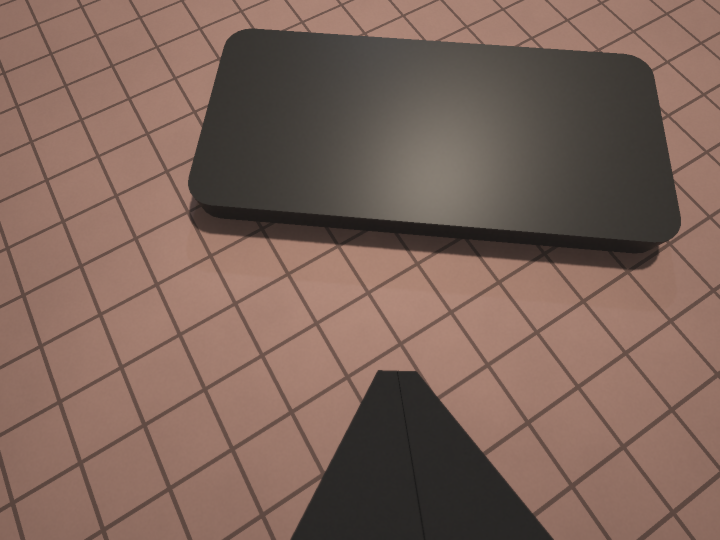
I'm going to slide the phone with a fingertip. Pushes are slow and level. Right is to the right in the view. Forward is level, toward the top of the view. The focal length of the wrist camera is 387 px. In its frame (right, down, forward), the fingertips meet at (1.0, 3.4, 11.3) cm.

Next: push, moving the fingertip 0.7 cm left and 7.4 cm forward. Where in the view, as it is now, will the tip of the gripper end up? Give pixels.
(369, 168)

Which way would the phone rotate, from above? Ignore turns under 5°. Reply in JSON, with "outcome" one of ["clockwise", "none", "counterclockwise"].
{"outcome": "clockwise"}
